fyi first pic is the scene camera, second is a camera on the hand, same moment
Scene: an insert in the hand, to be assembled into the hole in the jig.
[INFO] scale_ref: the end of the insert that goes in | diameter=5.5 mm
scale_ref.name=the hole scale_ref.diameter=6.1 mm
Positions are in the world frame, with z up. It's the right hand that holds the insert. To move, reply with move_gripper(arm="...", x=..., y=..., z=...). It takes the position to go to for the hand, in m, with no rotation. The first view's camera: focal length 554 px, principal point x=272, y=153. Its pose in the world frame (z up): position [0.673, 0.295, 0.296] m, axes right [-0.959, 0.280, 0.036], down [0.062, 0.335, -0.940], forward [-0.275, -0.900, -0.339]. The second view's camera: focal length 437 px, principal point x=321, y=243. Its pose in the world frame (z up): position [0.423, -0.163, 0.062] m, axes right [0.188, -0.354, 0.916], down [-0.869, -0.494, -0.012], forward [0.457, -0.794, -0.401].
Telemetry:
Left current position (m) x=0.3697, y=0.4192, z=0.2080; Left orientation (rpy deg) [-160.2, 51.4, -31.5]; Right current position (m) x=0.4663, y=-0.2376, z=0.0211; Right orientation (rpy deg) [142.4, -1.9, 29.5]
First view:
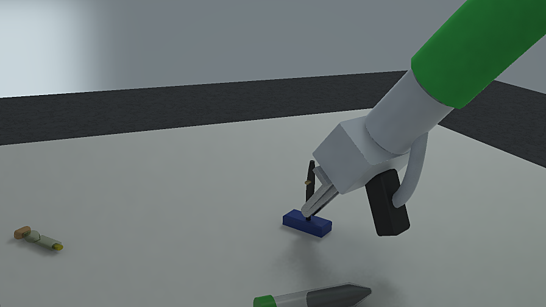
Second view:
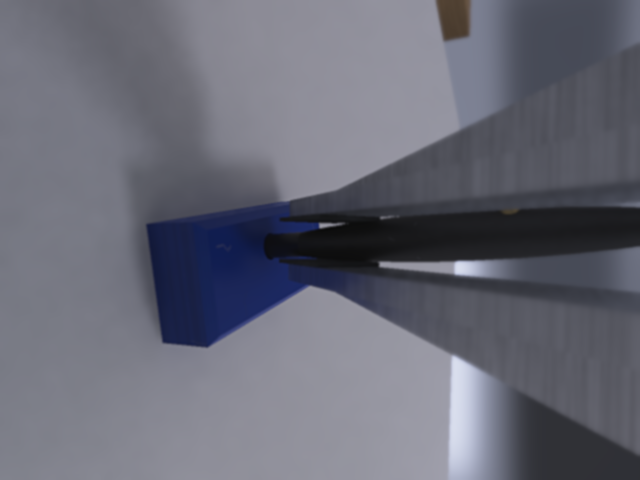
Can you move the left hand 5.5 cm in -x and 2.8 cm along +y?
move_gripper(arm="left", x=0.3147, y=0.4472, z=0.2080)
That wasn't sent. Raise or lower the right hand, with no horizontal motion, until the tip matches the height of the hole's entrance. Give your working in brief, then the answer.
Now at x=0.4663, y=-0.2376, z=0.0211
Move by x=0.0000, y=0.0000, z=-0.0003
x: 0.4663 + 0.0000 = 0.4663
y: -0.2376 + 0.0000 = -0.2376
z: 0.0211 - 0.0003 = 0.0208
Answer: move_gripper(arm="right", x=0.4663, y=-0.2376, z=0.0208)
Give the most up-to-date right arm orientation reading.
[142.4, -1.9, 29.5]
